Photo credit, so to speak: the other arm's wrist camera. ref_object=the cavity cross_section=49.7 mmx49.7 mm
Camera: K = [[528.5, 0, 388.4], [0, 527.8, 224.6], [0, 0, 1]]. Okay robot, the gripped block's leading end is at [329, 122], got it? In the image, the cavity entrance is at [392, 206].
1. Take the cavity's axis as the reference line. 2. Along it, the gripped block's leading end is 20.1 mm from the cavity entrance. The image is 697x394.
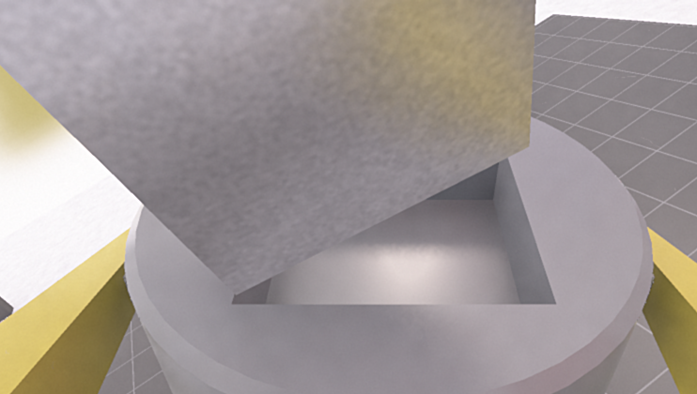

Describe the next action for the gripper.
Tilt the gripped block's rear end 11.9° right and 18.0° farther from the camera, pivoting on its leading end. Roll it 23.4° clockwise, as seen from its rear end. Move the gripped block 10.4 mm right and 3.9 mm farther from the camera. Then slide it straight in.
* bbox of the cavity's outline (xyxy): [231, 140, 556, 304]
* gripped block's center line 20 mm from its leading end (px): [285, 14]
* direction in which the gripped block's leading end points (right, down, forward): [0.19, 0.53, 0.83]
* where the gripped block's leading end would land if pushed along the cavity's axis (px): [337, 221]
